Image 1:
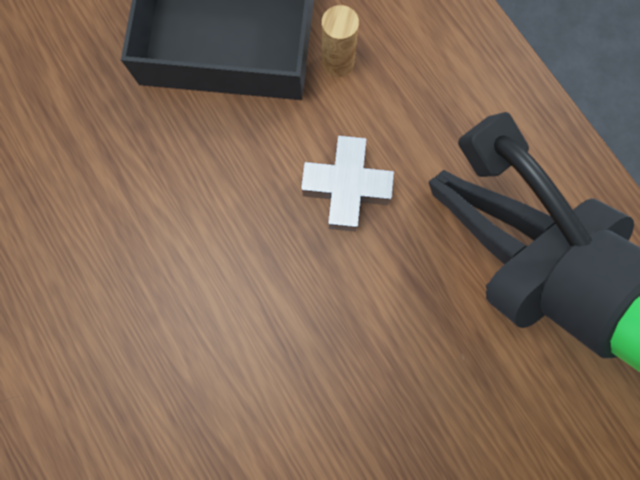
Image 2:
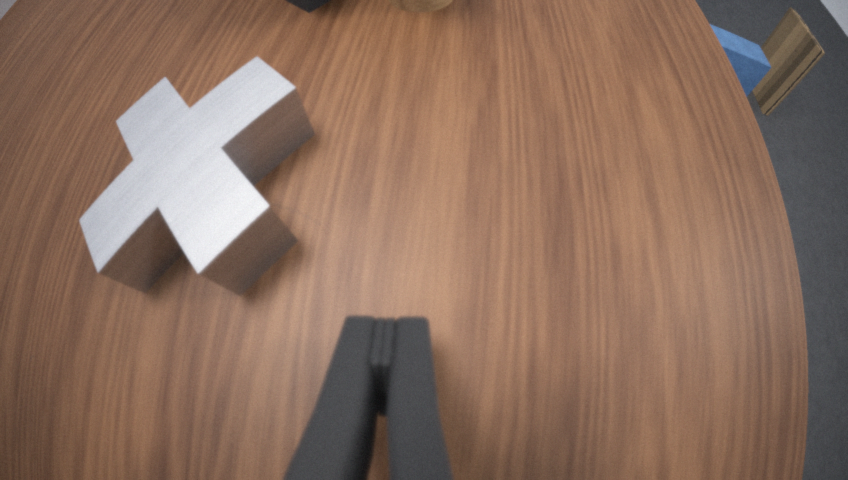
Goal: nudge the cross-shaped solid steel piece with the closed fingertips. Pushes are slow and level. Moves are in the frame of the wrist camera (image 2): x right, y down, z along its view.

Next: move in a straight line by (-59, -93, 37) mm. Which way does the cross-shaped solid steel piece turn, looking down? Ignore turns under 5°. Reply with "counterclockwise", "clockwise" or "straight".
counterclockwise

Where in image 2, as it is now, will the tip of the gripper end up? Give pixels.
(249, 67)

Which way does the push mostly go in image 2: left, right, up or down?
up

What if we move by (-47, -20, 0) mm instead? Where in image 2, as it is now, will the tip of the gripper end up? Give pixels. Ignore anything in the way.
(215, 262)

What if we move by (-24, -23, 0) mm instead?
(291, 252)

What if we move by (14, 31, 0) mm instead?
(443, 453)

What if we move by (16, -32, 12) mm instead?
(450, 218)
